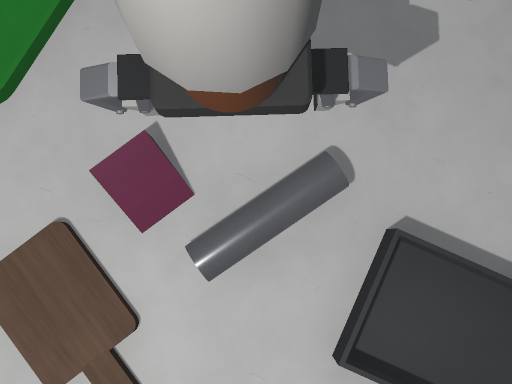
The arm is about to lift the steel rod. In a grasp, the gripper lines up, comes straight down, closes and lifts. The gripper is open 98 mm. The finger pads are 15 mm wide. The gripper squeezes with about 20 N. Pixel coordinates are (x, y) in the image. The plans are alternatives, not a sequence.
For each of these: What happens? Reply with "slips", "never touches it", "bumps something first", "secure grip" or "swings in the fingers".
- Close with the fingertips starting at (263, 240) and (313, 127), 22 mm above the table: bumps something first
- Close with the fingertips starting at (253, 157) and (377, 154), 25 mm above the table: slips
